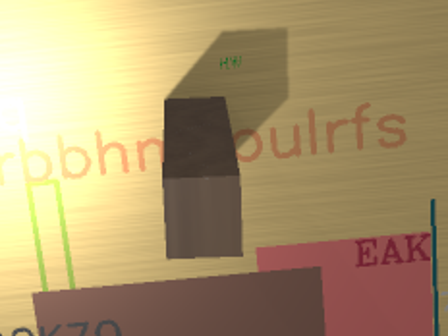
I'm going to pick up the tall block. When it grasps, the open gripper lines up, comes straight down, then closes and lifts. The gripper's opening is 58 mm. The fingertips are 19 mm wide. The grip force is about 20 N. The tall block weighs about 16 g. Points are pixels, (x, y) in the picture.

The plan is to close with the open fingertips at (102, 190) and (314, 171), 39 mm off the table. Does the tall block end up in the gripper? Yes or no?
Yes
